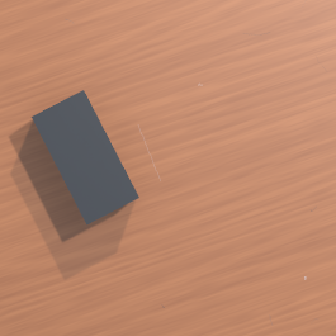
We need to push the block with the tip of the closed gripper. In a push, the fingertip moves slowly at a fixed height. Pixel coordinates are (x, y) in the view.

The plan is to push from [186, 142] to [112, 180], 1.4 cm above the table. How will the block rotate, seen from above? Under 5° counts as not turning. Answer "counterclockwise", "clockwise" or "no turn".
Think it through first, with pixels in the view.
In the view, it goes mostly left.
The center of mass is at [85, 157].
The push's line passes below the center of mass.
Pushing left, below the center of mass, turns it clockwise.
Answer: clockwise
